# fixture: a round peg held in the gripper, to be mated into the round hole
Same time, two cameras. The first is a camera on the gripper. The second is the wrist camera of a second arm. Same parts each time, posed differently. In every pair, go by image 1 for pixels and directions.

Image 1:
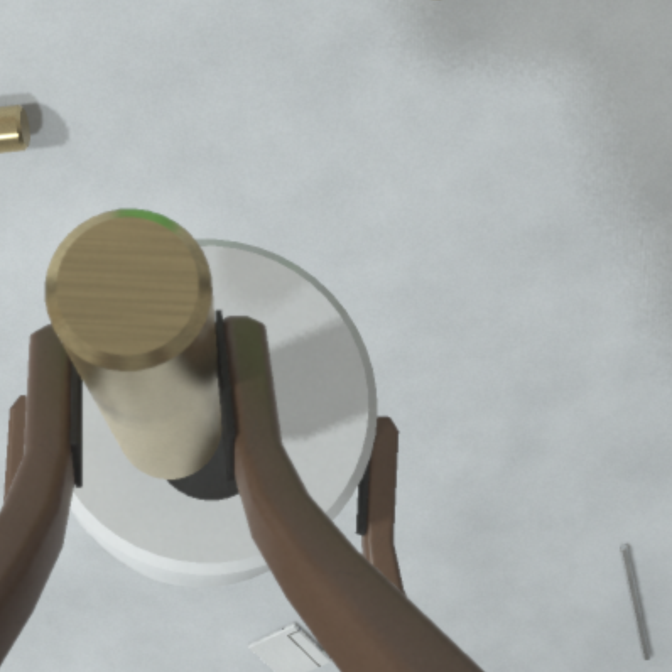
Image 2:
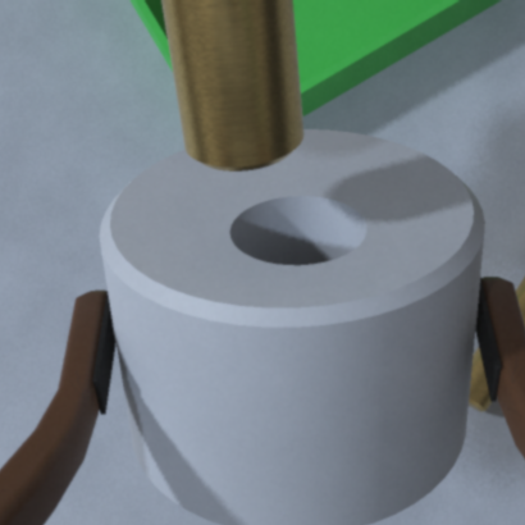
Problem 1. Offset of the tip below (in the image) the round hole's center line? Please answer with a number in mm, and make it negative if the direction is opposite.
0.1

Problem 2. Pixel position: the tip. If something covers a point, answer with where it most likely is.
[169, 428]

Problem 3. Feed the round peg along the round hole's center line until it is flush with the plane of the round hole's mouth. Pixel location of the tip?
[169, 442]

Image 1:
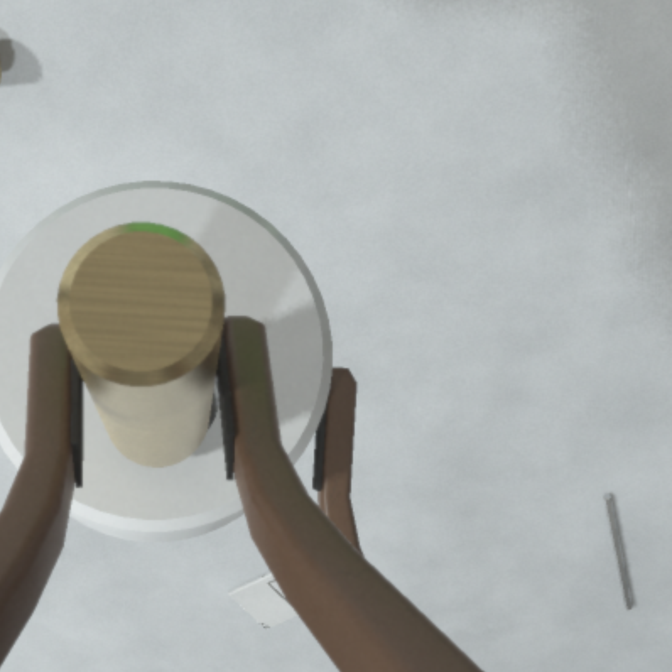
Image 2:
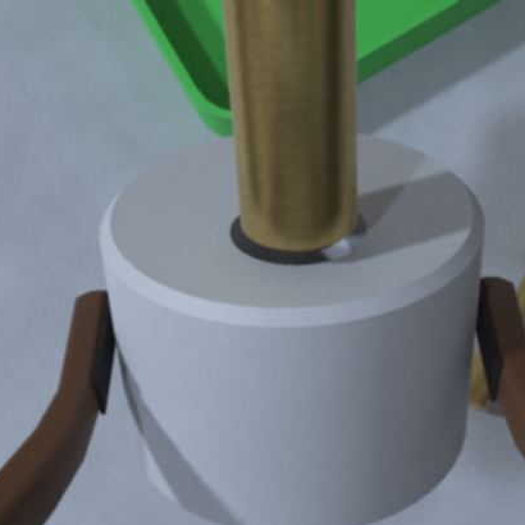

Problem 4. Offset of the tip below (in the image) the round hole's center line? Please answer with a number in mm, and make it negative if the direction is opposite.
3.4

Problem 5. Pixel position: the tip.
[157, 416]

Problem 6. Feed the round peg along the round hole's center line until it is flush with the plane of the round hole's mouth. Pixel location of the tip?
[157, 418]

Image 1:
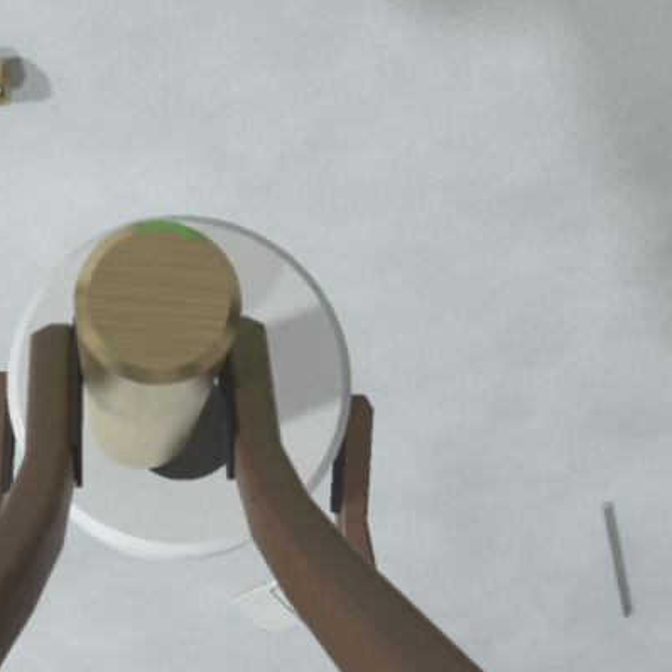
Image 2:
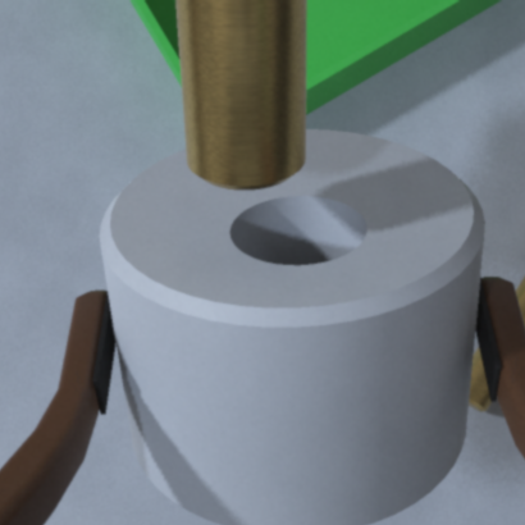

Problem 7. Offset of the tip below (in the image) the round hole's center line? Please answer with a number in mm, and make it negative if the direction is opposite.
0.8

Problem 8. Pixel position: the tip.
[141, 418]

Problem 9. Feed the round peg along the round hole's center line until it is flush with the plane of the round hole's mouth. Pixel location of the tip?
[141, 426]

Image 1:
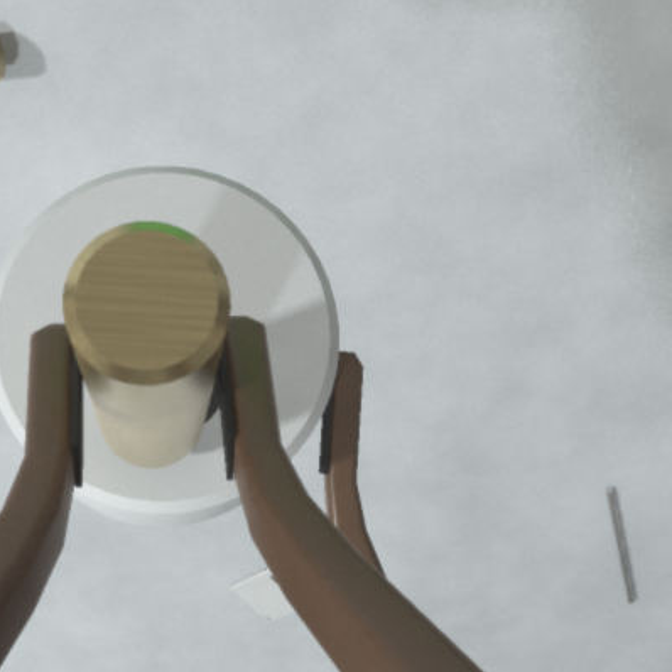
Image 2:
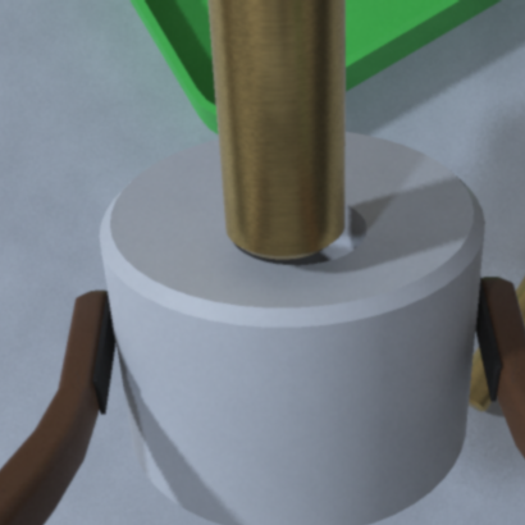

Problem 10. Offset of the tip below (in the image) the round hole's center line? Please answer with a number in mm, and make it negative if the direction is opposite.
5.9

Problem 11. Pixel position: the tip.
[151, 417]

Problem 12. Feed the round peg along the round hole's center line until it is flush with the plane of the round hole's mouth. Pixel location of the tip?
[152, 420]

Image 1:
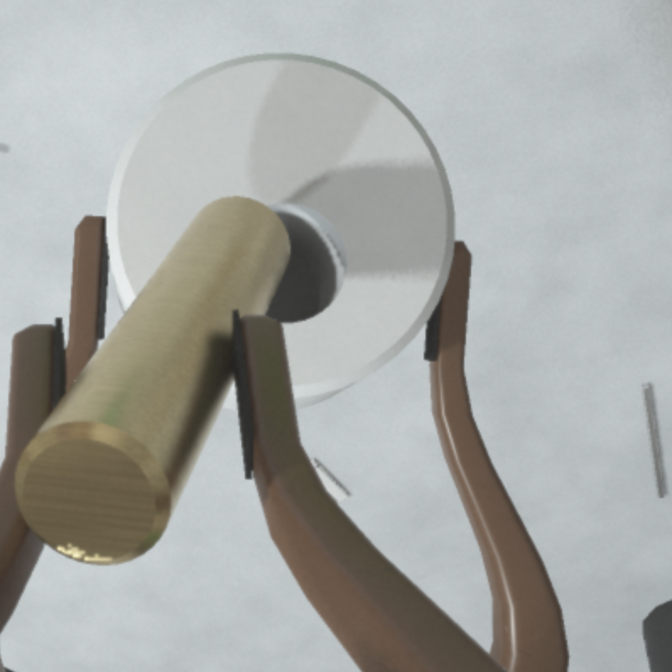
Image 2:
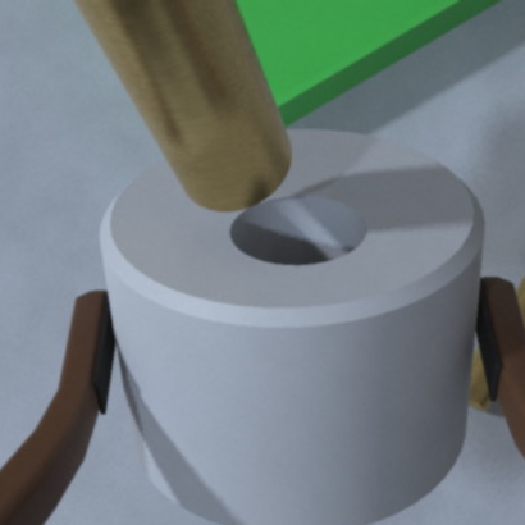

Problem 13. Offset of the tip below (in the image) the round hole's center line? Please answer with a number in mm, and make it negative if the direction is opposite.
-0.8

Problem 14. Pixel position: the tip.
[239, 244]

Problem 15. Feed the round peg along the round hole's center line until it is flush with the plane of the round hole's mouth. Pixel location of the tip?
[235, 256]

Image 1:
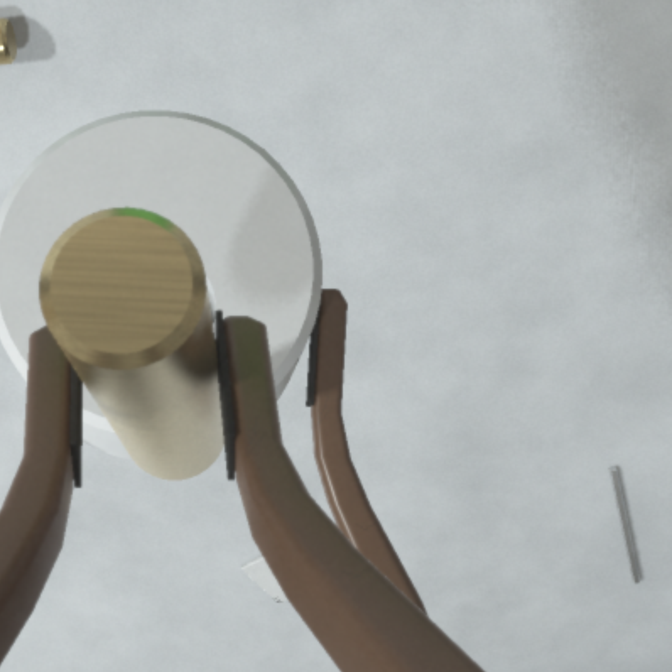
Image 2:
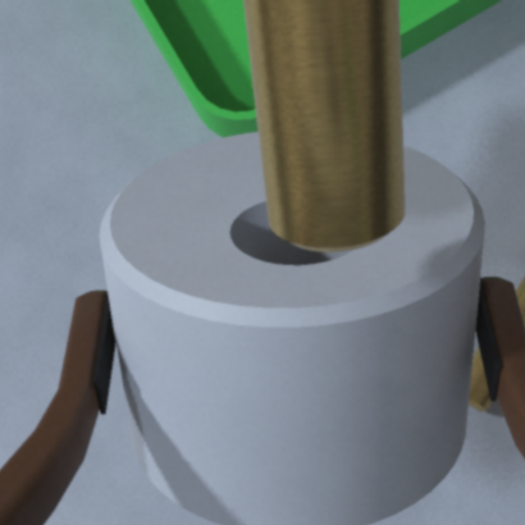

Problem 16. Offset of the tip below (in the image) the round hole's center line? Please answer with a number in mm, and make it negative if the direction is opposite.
18.5

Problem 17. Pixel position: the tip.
[175, 429]

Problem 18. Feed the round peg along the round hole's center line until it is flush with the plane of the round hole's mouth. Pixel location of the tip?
[175, 440]
